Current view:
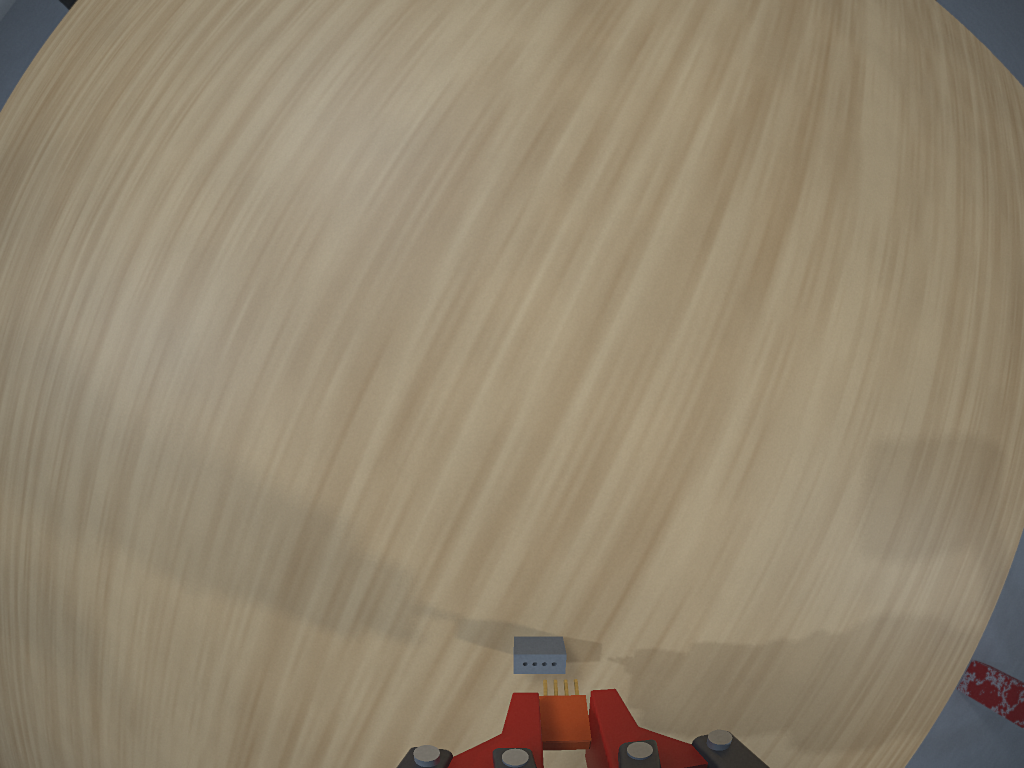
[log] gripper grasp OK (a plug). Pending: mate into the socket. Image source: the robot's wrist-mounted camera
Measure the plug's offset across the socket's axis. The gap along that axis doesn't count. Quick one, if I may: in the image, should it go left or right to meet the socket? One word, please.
left

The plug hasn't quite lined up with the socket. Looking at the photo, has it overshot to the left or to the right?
It has overshot to the right.

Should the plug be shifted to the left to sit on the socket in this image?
Yes

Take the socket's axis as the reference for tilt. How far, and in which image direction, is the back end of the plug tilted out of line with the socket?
3.1° to the left

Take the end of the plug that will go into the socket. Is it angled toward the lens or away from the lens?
Toward the lens

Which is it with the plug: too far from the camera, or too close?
Too far from the camera, 1 mm.

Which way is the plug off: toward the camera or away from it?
Away from the camera, 1 mm.

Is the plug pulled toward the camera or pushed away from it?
pushed
